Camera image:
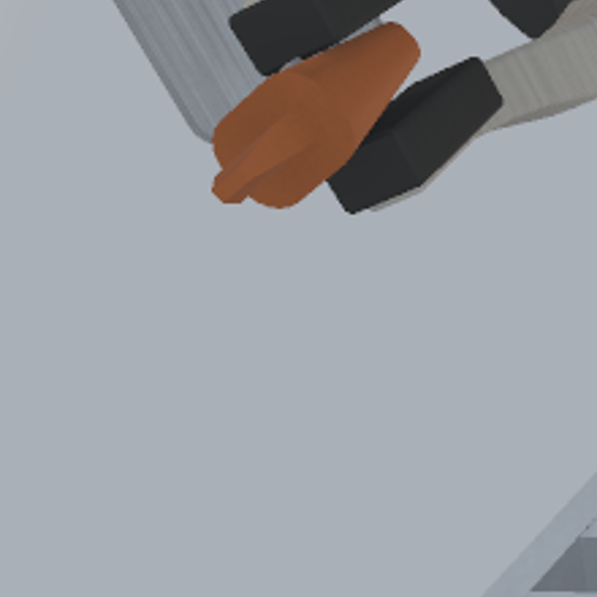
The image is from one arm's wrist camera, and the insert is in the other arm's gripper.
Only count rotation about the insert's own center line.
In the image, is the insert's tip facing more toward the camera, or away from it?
toward

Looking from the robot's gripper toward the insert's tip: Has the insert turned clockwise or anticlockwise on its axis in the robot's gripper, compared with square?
clockwise

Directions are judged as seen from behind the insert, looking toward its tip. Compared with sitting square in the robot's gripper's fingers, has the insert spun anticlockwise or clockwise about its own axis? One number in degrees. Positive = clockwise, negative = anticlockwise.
13

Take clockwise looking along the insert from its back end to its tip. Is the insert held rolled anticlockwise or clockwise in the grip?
clockwise

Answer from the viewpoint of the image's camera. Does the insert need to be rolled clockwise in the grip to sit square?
yes
